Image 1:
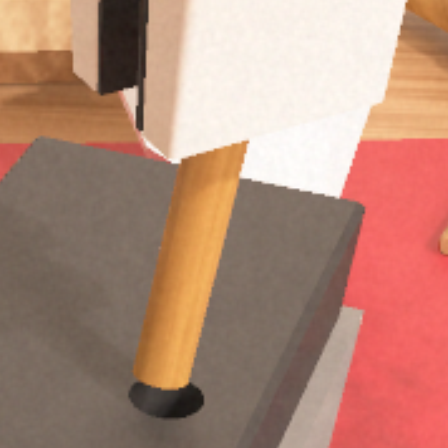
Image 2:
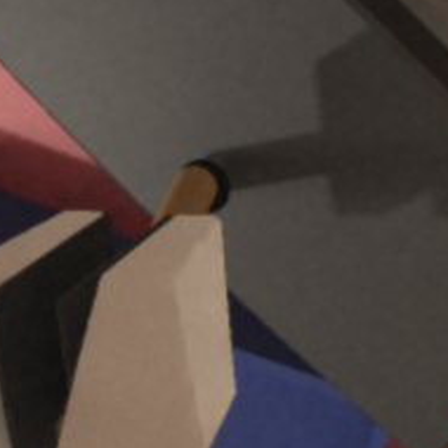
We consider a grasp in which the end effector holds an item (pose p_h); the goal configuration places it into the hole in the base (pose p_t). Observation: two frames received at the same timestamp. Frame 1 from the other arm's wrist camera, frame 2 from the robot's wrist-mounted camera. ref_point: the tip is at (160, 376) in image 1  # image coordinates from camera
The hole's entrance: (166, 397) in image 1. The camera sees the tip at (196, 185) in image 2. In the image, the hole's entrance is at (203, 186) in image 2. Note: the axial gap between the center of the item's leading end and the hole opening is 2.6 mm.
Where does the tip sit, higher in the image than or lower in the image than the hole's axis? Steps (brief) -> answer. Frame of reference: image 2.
Tip at (196, 185), hole at (203, 186)
Gap along the axis ≈ 2.6 mm
Pushed straight in, it lands at (202, 178)
Its miss has a component of 8.0 px toward the top of the picture
Scale that way ≈ 7.39 px/mm
Offset = 8.0 / 7.39 = 1.1 mm
Final answer: higher
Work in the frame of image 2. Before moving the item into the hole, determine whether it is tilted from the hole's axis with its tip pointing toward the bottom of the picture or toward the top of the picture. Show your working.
Tip at (196, 185)
10 mm back along its center line: (176, 226)
If it were straight, that would be at (167, 214)
The difference has a component of 12.9 px toward the bottom of the picture
At about 7.95 px/mm, that's 12.9 / 7.95 = 1.6 mm
Its tail end leans asin(1.6 / 10) = 9° that way, so its tip points toward the top of the picture
Final answer: up
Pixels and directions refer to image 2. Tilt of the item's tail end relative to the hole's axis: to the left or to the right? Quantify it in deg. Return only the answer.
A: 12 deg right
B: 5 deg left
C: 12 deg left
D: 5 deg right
D
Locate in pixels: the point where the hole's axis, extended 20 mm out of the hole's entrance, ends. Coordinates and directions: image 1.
(196, 201)
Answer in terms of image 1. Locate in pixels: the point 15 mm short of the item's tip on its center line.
(197, 220)
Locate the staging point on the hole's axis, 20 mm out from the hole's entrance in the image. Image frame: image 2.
(145, 247)
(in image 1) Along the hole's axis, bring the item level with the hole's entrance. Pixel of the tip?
(156, 399)
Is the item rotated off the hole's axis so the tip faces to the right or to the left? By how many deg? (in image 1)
left, 5 deg
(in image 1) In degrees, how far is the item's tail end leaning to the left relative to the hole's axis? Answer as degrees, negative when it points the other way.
-5
